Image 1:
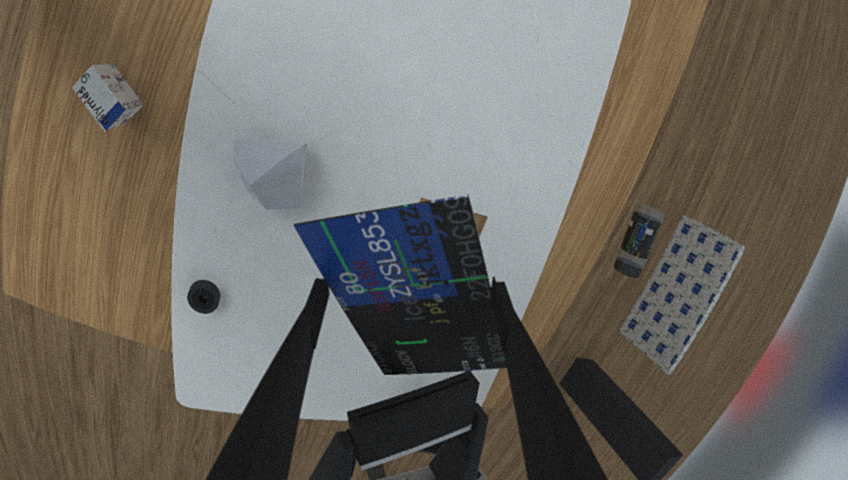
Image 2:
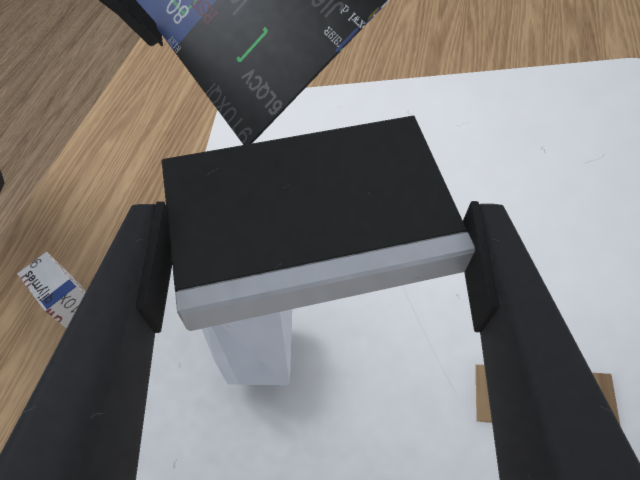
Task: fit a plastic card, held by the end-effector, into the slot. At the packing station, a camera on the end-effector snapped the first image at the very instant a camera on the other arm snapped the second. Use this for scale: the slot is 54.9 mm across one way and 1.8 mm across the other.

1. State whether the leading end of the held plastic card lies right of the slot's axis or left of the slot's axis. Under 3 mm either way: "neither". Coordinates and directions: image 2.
right
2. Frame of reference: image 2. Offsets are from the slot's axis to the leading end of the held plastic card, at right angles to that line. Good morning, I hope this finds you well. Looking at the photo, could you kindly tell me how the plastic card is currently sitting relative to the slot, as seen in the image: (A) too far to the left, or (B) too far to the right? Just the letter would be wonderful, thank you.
B
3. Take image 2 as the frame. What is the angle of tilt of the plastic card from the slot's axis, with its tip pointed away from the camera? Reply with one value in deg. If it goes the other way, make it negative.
4.3
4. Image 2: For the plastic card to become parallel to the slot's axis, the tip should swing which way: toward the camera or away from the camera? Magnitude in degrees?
toward, 4.3°
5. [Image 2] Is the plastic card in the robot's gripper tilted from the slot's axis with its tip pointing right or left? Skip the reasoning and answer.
right
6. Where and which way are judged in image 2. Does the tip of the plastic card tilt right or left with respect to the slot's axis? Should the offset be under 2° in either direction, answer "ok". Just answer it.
right
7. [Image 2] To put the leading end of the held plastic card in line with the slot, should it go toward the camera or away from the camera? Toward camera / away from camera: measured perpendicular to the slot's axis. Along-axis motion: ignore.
away
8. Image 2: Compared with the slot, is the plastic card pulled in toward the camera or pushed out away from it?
Pulled in
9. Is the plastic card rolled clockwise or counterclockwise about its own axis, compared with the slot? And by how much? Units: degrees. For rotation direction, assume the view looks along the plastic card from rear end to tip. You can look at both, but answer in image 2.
clockwise, 33.1°
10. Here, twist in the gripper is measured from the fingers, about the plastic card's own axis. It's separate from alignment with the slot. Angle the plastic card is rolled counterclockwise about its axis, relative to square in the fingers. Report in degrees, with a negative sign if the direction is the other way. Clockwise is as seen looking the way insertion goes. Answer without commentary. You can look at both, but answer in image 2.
-7.0
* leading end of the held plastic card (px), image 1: (444, 371)
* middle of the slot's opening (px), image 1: (415, 398)
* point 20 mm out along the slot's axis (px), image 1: (416, 369)
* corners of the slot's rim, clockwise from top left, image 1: (359, 415), (465, 378), (467, 380), (360, 418)
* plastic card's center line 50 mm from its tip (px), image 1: (410, 294)
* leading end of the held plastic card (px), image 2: (316, 76)
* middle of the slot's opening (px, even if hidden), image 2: (292, 149)
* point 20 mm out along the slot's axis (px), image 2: (277, 94)
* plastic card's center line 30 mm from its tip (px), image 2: (260, 15)
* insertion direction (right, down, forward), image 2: [0.23, 0.83, -0.51]
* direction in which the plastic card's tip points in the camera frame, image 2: [0.54, 0.72, -0.43]
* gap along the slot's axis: 19 mm
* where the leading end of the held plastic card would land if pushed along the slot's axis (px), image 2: (333, 127)
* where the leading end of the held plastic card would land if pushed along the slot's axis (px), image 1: (441, 398)
